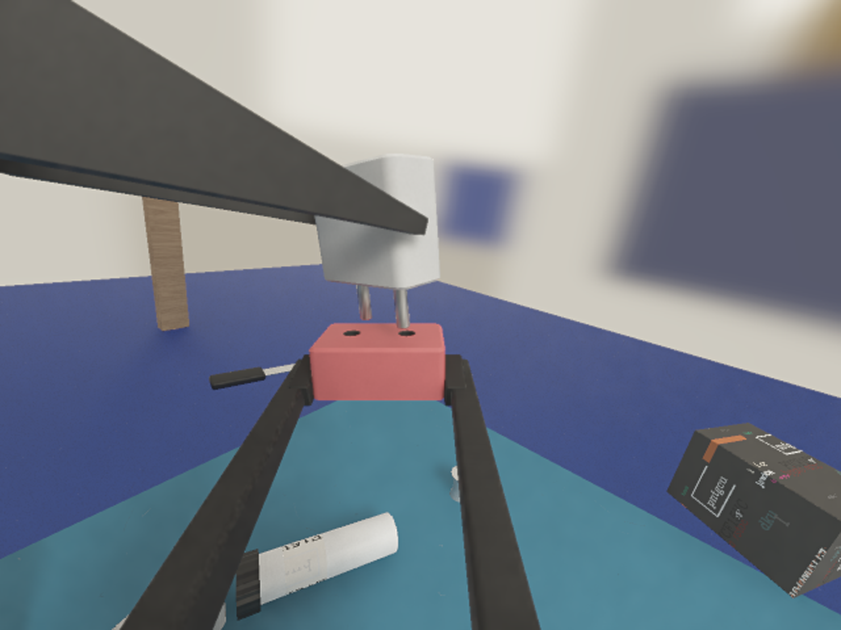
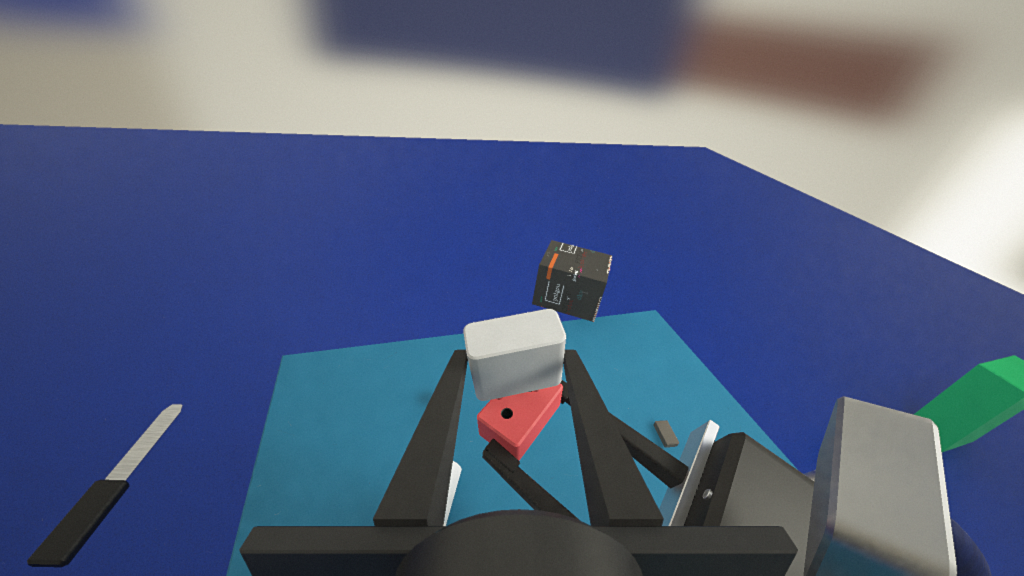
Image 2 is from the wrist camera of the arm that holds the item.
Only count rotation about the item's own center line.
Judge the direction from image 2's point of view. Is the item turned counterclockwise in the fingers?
Yes
